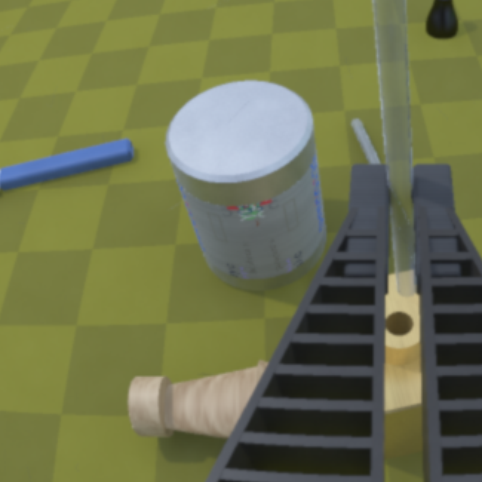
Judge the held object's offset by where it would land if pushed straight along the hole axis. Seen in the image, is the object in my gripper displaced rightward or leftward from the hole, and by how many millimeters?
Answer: Rightward, 2.1 mm
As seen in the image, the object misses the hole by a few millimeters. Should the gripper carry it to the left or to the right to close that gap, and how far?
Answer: To the left, 2.1 mm
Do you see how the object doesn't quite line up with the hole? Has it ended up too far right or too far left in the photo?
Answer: It's ended up too far right.
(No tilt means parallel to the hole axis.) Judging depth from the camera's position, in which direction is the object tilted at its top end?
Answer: Toward the camera's position
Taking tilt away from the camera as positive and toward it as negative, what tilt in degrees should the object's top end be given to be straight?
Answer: +3.7°
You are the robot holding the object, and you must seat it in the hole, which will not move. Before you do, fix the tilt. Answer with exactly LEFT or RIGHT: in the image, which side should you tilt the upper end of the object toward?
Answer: RIGHT
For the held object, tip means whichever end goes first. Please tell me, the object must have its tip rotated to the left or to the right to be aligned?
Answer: To the left.
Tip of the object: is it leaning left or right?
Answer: Right.
